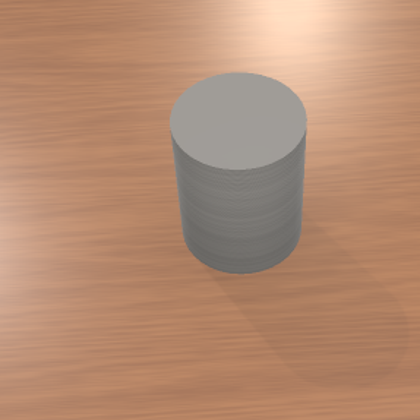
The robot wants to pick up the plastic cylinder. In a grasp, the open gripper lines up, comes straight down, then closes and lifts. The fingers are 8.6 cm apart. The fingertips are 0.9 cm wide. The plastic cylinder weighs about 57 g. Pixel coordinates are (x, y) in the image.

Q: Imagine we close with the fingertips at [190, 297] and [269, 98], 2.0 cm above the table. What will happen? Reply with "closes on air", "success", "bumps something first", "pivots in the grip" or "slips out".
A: success
